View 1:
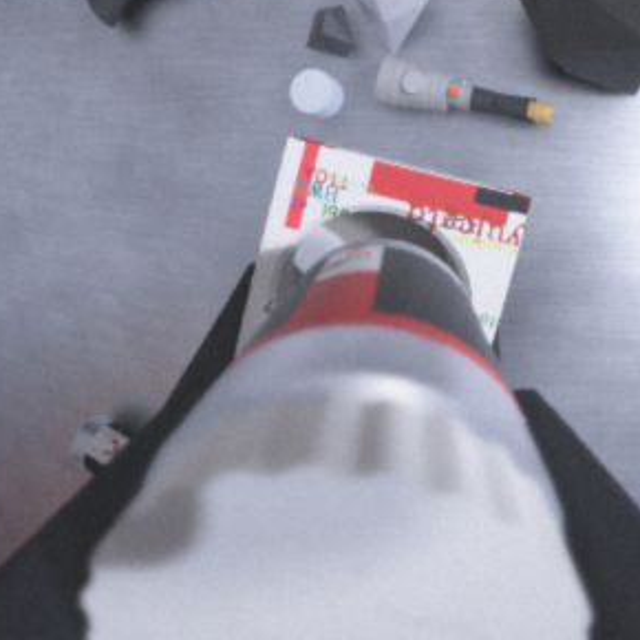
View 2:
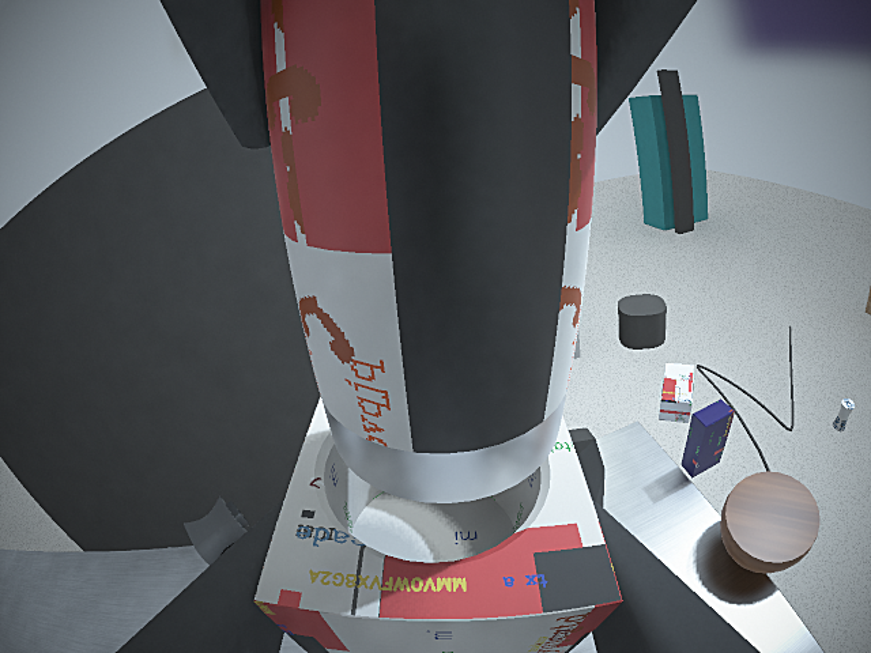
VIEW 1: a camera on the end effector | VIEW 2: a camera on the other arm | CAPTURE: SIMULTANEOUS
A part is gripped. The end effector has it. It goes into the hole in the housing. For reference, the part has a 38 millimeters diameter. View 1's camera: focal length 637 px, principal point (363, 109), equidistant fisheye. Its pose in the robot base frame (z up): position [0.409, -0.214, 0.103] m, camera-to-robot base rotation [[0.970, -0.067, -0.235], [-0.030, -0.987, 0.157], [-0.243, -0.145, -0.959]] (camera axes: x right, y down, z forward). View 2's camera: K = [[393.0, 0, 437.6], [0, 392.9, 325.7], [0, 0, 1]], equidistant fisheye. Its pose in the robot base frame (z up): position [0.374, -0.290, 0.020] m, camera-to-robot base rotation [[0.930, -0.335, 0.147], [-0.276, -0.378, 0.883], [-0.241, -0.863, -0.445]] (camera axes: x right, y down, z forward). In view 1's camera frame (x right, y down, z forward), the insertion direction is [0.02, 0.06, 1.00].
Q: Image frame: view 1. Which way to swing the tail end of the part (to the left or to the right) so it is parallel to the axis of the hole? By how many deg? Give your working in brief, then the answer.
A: Leading end at (379, 328)
50 mm back along its center line: (365, 434)
If it were straight, that would be at (381, 435)
The difference has a component of 16.5 px to the left
At about 7.89 px/mm, that's 16.5 / 7.89 = 2.1 mm
Its tail end leans asin(2.1 / 50) = 2° that way, so its leading end points to the right
Answer: 2° right

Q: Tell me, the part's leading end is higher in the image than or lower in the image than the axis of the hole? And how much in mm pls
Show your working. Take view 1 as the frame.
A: Leading end at (379, 328), hole at (369, 305)
Gap along the axis ≈ 12.4 mm
Pushed straight in, it lands at (379, 313)
Its miss has a component of 7.5 px toward the bottom of the picture
Scale that way ≈ 4.32 px/mm
Offset = 7.5 / 4.32 = 1.7 mm
Answer: 1.7 mm lower

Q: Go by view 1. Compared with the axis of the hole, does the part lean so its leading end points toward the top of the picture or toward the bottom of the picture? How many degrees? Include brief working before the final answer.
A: Leading end at (379, 328)
50 mm back along its center line: (365, 434)
If it were straight, that would be at (381, 435)
The difference has a component of 1.1 px toward the top of the picture
At about 6.79 px/mm, that's 1.1 / 6.79 = 0.2 mm
Its tail end leans asin(0.2 / 50) = 0° that way
Answer: 0°
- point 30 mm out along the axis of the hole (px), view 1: (368, 347)
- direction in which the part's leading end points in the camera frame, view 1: [0.06, 0.06, 1.00]
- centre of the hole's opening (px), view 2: (432, 460)
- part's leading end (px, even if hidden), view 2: (445, 417)
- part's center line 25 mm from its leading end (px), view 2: (439, 280)
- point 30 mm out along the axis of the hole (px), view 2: (430, 323)
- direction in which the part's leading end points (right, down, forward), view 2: [0.04, 0.87, 0.49]
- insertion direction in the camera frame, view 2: [0.00, 0.87, 0.49]
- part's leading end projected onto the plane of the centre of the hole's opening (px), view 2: (444, 465)
